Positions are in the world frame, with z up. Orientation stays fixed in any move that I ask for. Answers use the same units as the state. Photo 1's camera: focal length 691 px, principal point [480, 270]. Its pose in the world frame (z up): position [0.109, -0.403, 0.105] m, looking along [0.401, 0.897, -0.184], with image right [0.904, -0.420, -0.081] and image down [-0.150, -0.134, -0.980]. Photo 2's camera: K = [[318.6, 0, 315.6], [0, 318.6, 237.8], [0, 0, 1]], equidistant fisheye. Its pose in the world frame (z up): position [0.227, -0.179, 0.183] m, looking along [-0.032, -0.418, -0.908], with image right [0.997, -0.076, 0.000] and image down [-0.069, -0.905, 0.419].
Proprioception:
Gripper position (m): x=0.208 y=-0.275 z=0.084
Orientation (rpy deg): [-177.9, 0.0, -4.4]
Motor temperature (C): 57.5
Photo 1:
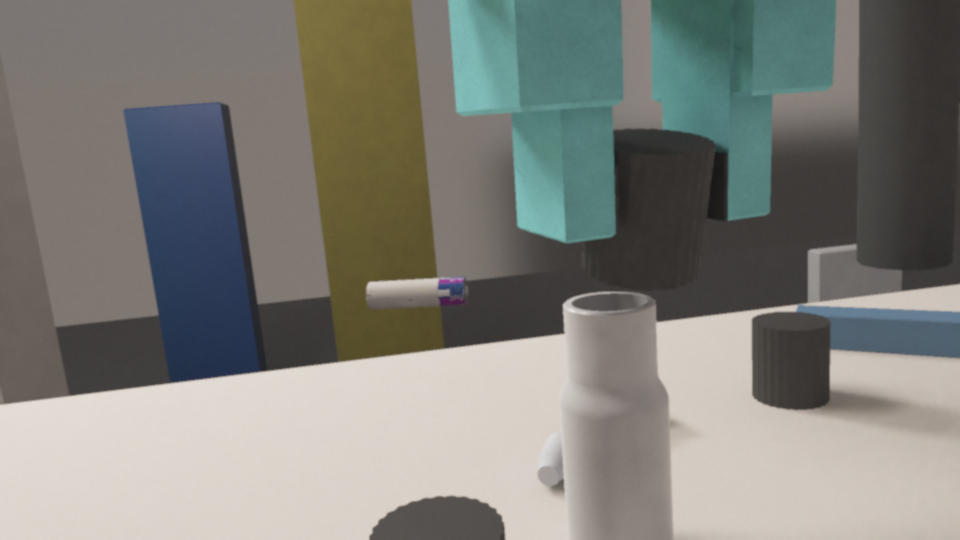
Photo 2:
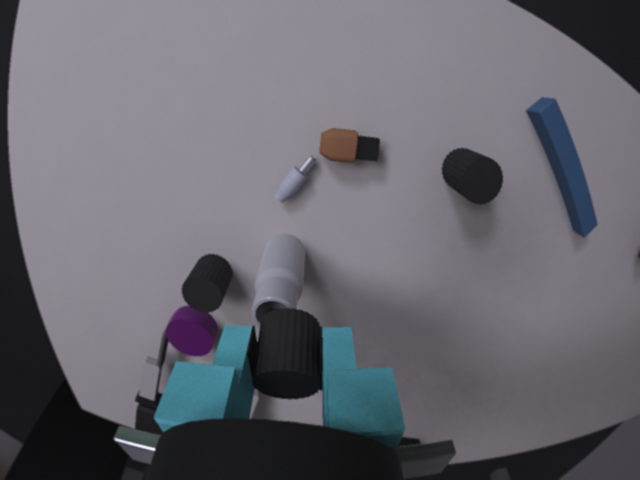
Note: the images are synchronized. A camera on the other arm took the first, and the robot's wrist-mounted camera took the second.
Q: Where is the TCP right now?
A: x=0.208 y=-0.275 z=0.084
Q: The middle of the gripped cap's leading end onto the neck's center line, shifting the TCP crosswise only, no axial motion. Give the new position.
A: x=0.200 y=-0.274 z=0.084
